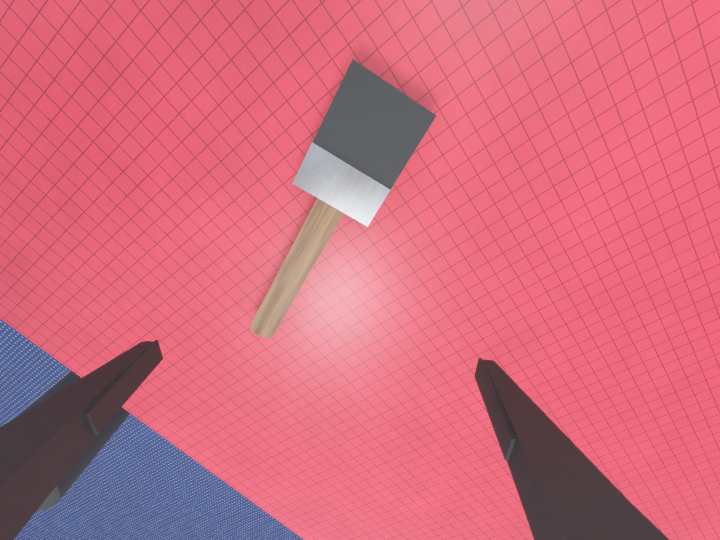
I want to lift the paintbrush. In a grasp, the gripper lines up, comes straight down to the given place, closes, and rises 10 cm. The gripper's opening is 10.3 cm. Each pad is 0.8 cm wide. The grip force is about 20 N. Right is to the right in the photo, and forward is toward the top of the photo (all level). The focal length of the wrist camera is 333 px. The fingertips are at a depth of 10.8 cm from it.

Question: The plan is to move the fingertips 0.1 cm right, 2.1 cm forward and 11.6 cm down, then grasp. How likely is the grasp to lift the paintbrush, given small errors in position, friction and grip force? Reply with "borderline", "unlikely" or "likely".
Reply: likely

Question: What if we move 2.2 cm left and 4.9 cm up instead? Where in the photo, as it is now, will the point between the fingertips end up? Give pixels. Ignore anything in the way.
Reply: (163, 522)

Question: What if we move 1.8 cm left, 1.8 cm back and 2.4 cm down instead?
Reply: (285, 351)

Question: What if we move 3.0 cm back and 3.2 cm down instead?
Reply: (331, 362)

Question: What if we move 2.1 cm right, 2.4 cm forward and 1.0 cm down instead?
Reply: (383, 278)
